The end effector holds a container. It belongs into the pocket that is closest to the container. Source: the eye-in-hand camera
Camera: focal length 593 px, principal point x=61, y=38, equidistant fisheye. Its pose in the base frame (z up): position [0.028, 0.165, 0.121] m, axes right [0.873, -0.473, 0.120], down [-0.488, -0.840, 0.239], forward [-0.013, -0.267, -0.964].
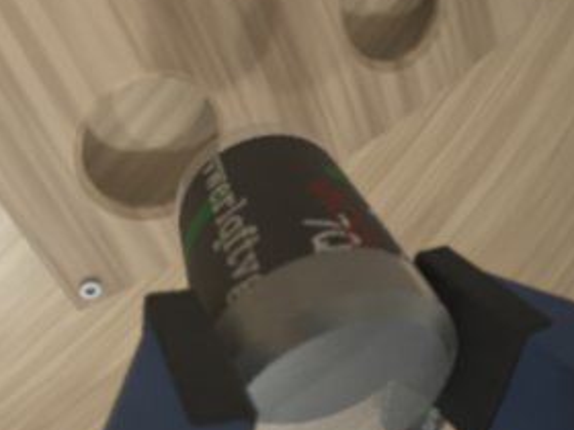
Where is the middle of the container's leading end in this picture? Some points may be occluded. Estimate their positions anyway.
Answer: x=256, y=194
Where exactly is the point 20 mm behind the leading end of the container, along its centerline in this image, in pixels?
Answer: x=285, y=261
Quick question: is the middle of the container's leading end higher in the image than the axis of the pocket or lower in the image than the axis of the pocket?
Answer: Higher
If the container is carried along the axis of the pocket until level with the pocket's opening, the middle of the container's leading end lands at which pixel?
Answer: x=200, y=129
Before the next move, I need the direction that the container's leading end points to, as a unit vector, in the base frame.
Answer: [0.18, -0.11, -0.98]
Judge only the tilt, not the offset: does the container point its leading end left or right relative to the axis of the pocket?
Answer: Right
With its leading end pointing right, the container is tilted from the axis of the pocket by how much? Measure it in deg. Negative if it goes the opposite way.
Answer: +12
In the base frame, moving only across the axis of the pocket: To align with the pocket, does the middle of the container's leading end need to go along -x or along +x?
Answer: -x
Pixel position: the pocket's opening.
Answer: x=155, y=149
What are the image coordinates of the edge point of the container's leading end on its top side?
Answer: x=264, y=129
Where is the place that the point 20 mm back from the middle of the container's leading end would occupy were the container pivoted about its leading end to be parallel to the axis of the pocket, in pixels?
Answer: x=312, y=260
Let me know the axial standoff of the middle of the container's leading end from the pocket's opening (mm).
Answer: 28
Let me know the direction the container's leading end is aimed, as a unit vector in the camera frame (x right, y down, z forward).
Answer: [0.09, -0.23, 0.97]
